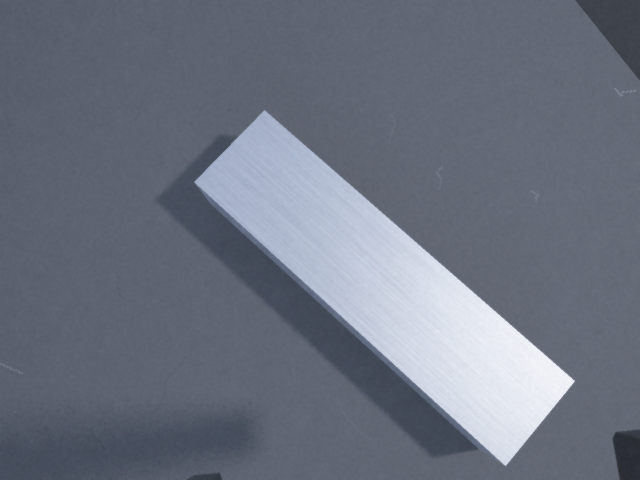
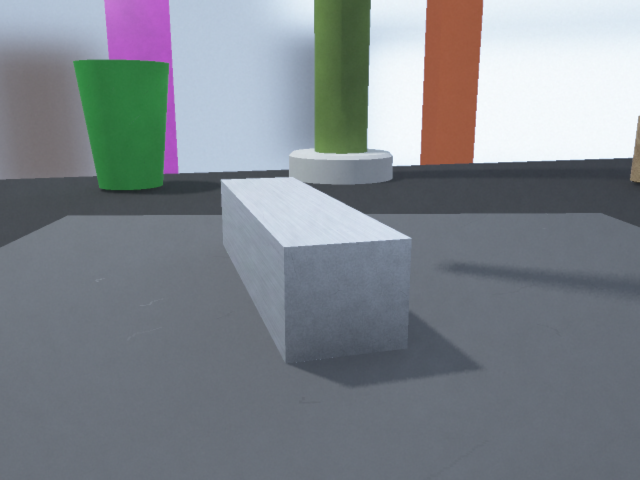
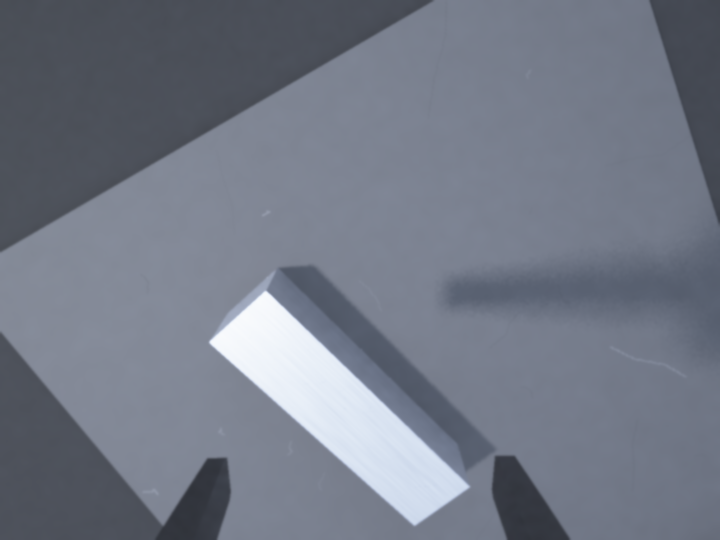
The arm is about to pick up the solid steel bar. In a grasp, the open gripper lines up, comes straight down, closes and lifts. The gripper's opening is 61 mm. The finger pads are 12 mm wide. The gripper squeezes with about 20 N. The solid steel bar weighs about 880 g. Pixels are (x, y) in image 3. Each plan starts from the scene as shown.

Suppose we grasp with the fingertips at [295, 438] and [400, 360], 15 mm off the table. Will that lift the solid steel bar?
Yes

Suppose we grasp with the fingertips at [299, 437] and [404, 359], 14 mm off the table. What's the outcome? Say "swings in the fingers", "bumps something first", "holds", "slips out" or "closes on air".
holds

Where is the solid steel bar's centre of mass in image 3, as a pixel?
[347, 399]

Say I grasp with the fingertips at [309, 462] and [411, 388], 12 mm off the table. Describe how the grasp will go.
It's held firmly, and lifts cleanly.

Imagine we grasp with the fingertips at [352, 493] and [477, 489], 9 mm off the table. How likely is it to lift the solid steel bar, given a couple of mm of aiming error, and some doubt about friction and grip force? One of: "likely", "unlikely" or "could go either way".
unlikely

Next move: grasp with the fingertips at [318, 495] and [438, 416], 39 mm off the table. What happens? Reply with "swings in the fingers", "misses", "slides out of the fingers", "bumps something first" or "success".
misses

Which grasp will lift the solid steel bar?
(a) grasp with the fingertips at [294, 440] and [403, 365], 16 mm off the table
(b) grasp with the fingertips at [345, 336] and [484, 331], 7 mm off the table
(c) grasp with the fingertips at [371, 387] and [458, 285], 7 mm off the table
(a)

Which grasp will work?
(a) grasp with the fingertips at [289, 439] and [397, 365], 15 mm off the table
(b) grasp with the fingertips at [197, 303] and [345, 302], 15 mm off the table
(a)

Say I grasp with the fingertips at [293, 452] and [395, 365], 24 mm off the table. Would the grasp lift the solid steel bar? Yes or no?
Yes
